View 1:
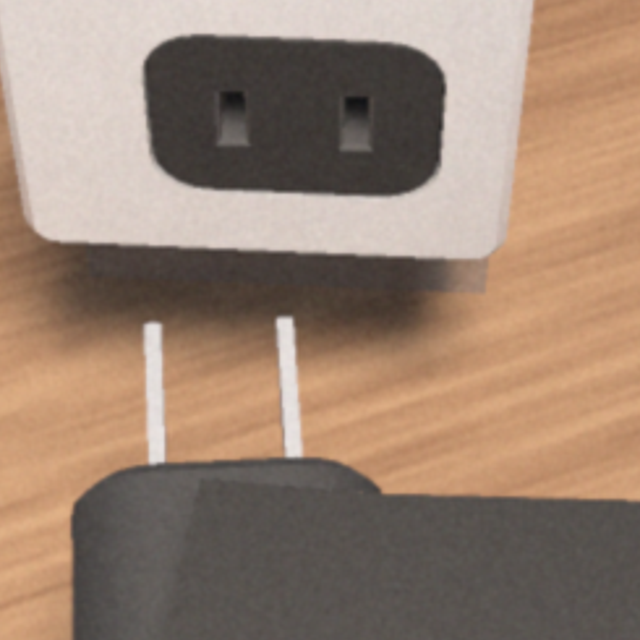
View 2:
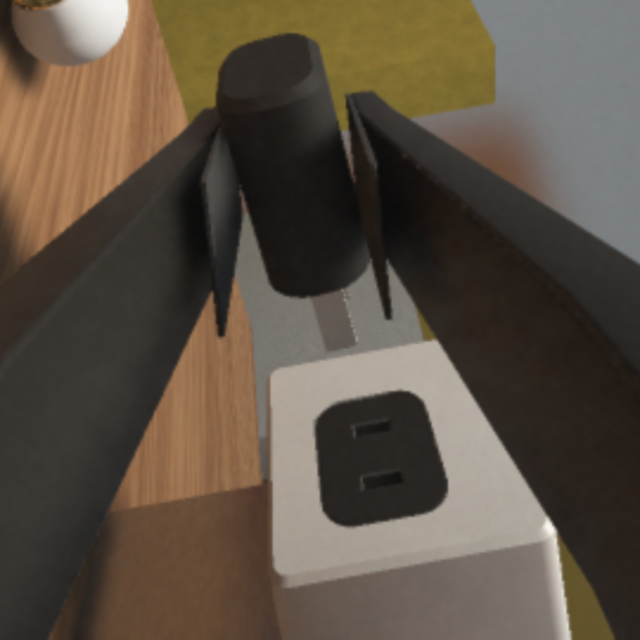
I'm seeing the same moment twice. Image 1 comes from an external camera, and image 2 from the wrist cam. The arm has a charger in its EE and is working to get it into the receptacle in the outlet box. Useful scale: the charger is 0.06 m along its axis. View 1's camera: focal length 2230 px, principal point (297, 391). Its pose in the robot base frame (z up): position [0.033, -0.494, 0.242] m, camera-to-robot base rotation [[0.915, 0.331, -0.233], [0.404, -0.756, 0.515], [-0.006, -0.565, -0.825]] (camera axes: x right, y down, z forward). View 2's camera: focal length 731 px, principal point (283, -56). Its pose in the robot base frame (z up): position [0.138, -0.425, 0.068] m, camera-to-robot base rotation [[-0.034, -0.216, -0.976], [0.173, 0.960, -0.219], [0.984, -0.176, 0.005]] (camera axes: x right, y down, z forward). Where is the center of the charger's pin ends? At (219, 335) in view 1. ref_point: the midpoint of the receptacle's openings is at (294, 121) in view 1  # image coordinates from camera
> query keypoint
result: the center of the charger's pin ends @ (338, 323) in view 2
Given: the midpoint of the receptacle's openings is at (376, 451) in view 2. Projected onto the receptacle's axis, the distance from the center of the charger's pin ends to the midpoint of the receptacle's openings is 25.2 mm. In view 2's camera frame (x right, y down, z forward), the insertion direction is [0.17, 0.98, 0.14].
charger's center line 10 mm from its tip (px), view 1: (223, 424)
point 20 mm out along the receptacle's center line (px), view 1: (281, 276)
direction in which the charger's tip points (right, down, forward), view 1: [-0.06, -0.86, 0.50]
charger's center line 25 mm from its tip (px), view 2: (310, 221)
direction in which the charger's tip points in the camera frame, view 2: [0.24, 0.94, 0.25]
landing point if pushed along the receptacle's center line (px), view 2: (358, 431)
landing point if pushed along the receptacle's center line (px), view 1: (238, 138)
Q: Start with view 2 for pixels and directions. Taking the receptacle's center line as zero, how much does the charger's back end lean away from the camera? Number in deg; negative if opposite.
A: -7
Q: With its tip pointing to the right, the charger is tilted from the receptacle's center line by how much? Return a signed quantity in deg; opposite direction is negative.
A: 4
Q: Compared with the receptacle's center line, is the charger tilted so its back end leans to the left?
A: yes
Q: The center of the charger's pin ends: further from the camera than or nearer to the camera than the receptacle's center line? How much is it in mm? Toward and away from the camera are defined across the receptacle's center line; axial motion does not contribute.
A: 6 mm further
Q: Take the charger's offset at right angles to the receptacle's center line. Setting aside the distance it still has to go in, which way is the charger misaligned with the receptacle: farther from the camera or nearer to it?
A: Farther
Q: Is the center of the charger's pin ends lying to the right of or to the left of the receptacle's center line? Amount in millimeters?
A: 3 mm left
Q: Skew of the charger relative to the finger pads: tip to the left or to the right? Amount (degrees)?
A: 8° right
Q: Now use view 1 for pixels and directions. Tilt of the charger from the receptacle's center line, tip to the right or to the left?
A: left
